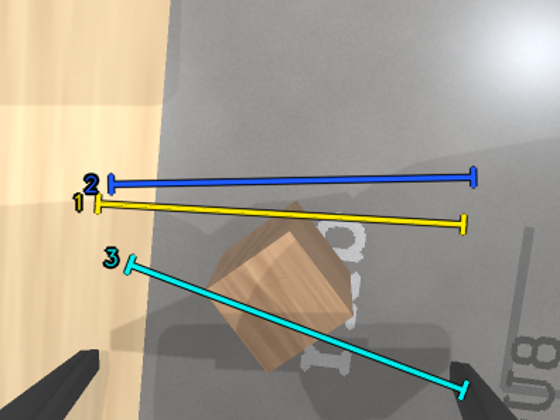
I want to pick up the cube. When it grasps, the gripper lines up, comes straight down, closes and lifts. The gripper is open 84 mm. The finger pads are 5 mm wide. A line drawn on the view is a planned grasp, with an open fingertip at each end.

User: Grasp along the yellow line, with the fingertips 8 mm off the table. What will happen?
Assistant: It slips out as the fingers close.
